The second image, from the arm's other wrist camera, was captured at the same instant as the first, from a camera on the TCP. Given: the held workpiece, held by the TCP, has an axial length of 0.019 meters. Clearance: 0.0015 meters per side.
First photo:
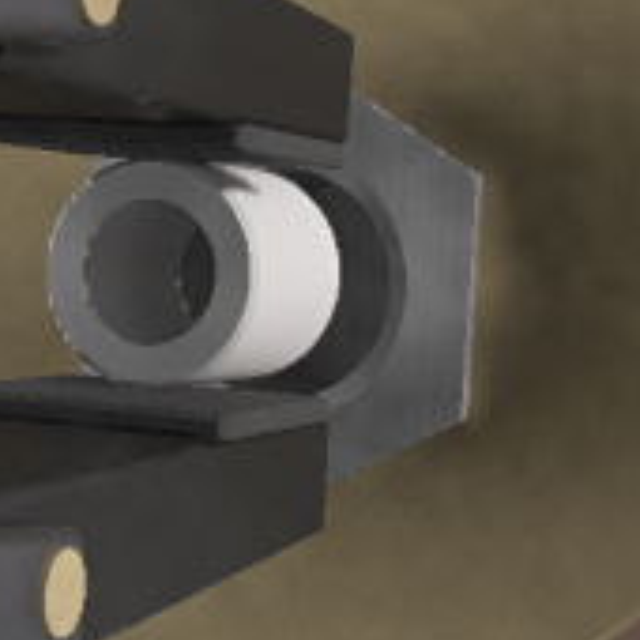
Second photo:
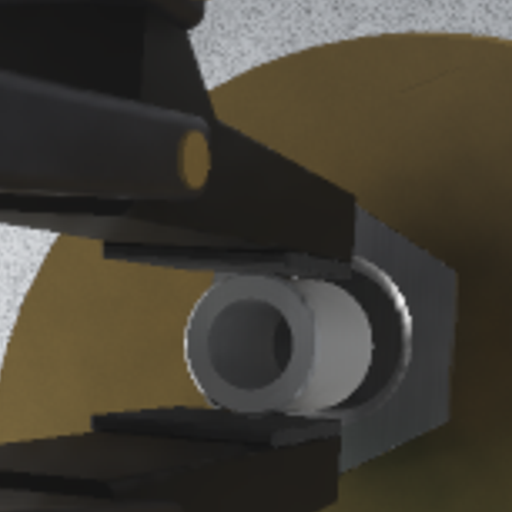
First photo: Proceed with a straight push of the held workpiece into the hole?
Yes. It's lined up and straight, so slide it straight in.
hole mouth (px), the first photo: [270, 284]
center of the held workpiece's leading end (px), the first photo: [239, 273]
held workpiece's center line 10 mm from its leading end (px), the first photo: [194, 272]
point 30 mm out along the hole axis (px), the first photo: [125, 284]
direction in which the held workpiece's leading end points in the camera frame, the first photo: [0.21, 0.01, 0.98]
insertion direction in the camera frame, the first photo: [0.22, 0.01, 0.98]
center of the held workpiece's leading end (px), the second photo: [310, 344]
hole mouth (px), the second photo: [327, 338]
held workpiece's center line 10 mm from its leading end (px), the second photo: [280, 344]
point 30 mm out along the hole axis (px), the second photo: [234, 336]
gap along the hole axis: 7 mm
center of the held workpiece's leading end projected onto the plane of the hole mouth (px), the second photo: [328, 345]
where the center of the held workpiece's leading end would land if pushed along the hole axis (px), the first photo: [268, 273]
